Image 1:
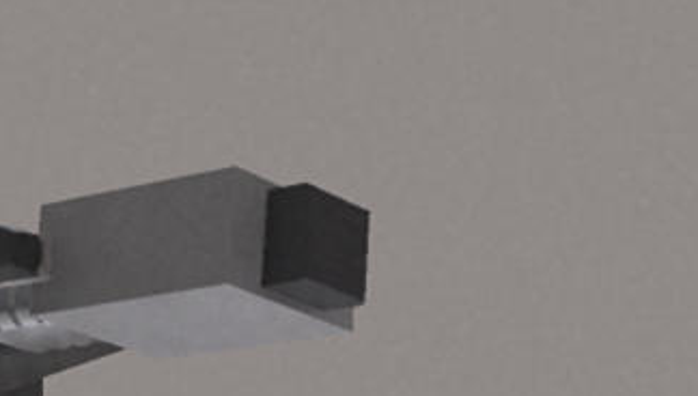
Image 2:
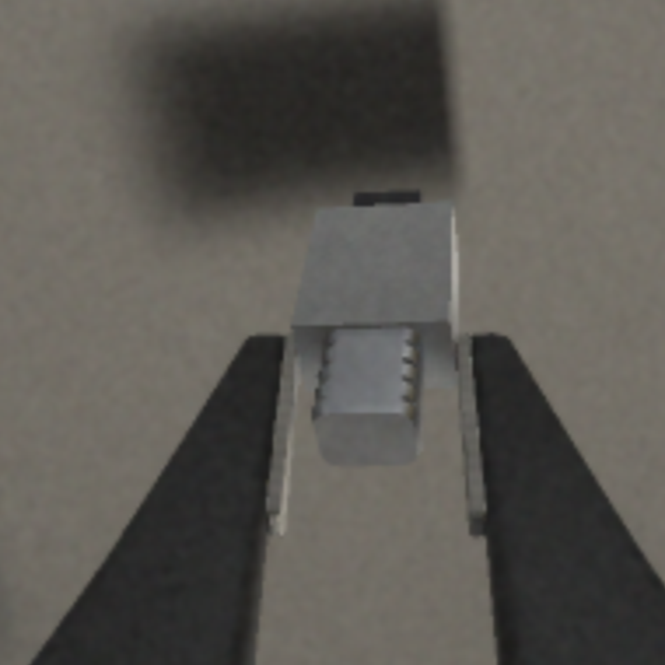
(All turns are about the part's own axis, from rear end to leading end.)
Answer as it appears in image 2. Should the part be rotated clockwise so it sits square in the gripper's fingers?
yes
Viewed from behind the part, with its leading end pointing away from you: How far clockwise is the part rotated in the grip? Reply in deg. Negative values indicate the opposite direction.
-6
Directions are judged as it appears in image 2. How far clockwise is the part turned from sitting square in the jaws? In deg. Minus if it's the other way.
-6
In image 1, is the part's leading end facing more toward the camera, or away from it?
toward
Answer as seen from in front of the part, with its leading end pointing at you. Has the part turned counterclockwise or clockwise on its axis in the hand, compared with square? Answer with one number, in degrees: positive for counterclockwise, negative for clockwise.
-6
